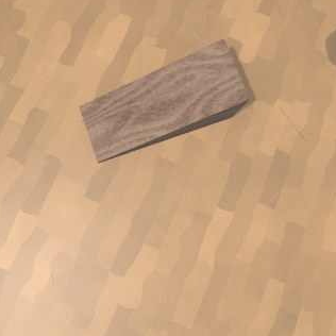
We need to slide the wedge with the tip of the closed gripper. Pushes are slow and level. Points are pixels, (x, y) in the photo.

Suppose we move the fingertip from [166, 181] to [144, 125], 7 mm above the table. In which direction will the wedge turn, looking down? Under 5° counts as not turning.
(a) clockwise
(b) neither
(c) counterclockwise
a
